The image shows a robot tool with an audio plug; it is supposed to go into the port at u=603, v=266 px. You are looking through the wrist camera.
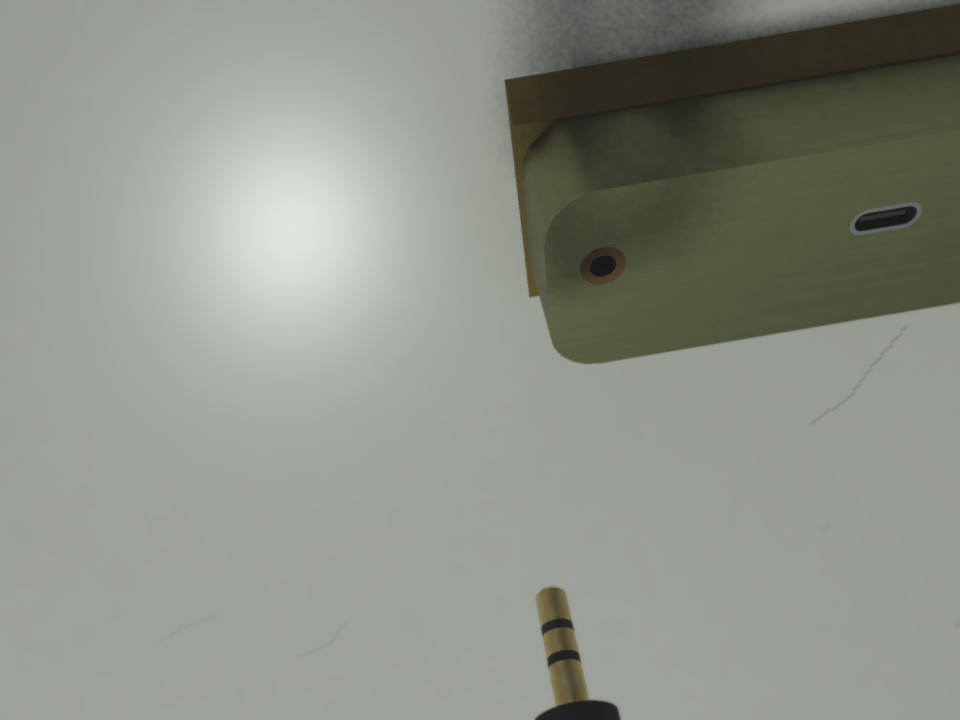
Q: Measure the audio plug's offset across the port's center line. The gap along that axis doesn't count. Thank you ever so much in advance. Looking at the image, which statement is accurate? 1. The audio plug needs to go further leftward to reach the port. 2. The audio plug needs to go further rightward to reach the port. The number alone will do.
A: 2

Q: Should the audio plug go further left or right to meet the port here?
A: right
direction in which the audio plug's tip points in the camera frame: [-0.12, -0.69, 0.71]

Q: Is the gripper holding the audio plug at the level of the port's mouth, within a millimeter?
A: no
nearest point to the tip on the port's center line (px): (697, 510)
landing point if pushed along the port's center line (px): (499, 344)
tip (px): (549, 591)
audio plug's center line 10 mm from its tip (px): (567, 678)

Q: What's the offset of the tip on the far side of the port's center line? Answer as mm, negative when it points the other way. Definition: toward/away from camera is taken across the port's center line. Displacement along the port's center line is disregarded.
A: +9.1

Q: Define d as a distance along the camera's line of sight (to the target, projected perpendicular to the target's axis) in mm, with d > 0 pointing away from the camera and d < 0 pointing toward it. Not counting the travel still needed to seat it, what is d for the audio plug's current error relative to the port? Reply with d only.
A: 9.1
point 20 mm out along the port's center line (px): (641, 364)
